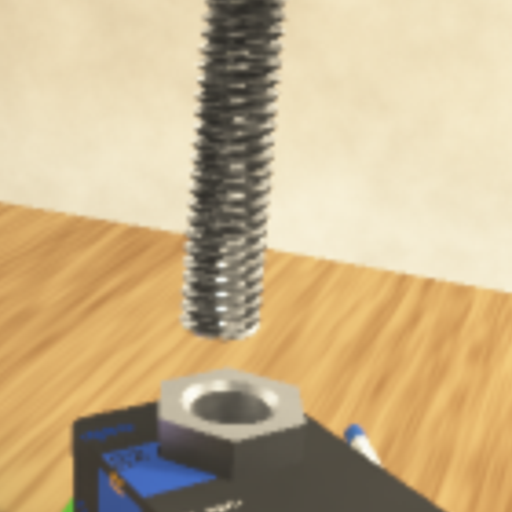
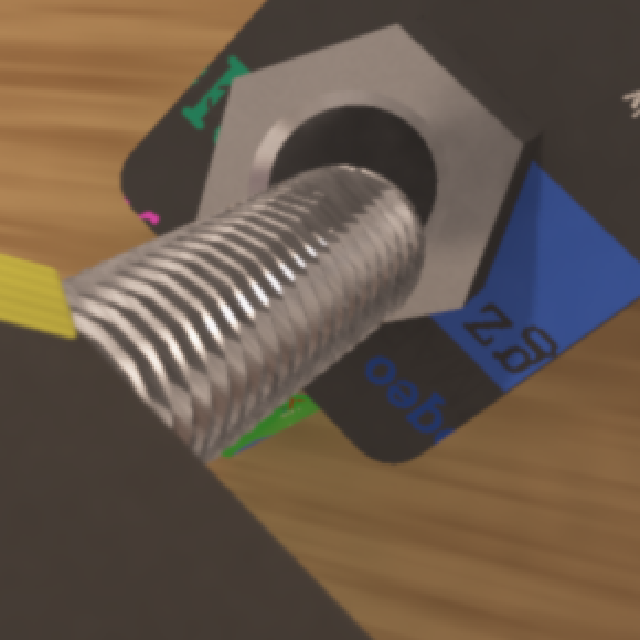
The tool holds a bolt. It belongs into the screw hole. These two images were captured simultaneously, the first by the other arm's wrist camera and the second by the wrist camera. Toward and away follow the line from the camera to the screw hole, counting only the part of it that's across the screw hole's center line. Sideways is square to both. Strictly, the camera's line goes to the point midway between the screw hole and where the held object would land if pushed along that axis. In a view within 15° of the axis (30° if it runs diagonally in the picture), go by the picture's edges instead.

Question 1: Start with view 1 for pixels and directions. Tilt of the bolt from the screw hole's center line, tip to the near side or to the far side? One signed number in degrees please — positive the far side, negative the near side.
0

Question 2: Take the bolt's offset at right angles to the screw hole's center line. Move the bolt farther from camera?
Yes
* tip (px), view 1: (219, 326)
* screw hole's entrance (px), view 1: (231, 402)
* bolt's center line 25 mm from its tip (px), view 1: (226, 228)
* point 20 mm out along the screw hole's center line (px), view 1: (236, 329)
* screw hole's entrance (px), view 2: (344, 190)
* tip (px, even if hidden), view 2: (337, 248)
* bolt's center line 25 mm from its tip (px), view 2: (257, 297)
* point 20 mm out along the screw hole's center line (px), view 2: (291, 218)
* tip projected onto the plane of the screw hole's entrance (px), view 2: (395, 213)
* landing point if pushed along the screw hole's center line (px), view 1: (214, 410)

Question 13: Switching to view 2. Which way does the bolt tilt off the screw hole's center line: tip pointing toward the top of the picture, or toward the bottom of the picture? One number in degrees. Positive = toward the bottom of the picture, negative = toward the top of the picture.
0
